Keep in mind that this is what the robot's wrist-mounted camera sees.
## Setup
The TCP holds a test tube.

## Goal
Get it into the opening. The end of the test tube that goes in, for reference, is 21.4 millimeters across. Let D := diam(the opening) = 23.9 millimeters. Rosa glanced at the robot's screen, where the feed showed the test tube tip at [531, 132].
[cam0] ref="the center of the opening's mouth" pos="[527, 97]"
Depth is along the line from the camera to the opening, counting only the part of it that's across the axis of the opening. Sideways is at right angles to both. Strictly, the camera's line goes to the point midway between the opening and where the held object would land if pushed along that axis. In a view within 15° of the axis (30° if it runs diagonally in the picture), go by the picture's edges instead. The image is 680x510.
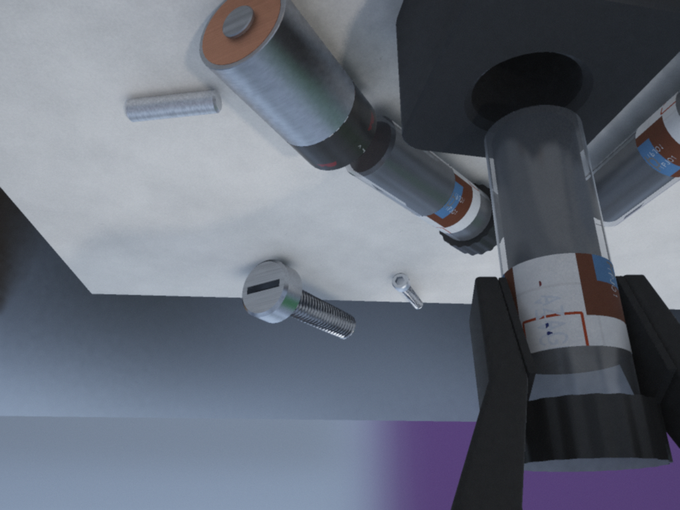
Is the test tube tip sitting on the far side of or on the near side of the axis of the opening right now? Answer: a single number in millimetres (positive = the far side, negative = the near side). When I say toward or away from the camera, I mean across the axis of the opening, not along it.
7
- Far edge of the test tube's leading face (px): [535, 154]
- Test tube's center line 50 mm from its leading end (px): [567, 345]
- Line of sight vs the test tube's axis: 55.3°
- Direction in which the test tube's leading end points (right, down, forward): [0.00, -0.91, 0.42]
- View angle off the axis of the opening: 52.2°
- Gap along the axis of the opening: 4 mm
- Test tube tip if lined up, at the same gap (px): [529, 113]
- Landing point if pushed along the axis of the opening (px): [528, 116]
